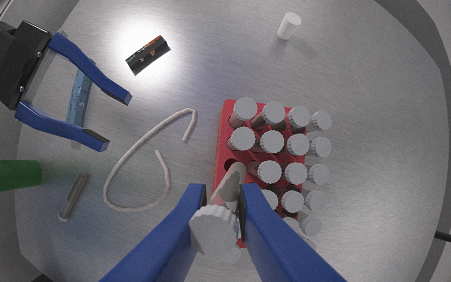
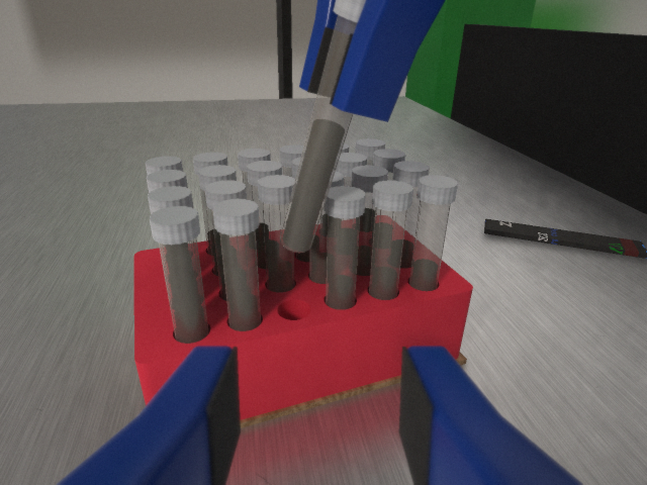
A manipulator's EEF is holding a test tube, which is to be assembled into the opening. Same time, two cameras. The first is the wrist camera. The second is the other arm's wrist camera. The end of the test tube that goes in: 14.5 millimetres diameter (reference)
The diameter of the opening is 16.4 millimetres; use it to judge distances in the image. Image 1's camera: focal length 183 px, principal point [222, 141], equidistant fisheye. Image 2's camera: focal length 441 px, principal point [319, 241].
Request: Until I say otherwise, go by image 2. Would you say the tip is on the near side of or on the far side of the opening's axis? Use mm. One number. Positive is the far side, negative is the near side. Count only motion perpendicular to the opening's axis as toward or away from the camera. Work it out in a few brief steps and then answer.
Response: Tip at [295, 243], opening at [294, 309]
Gap along the axis ≈ 35.0 mm
Pushed straight in, it lands at [296, 307]
Its miss has a component of 2.2 px to the far side
Scale that way ≈ 1.25 px/mm
Offset = 2.2 / 1.25 = 1.8 mm
Final answer: 1.8
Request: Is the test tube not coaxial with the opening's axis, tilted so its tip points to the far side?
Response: Yes
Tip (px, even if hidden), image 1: [238, 169]
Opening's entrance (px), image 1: [231, 165]
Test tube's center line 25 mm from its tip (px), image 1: [235, 177]
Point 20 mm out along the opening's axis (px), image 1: [234, 167]
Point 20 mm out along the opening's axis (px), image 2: [293, 274]
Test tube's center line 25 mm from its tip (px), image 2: [308, 196]
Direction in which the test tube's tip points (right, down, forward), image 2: [-0.26, 0.78, 0.58]
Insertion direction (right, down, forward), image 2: [-0.01, 0.88, 0.47]
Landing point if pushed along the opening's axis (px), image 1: [233, 167]
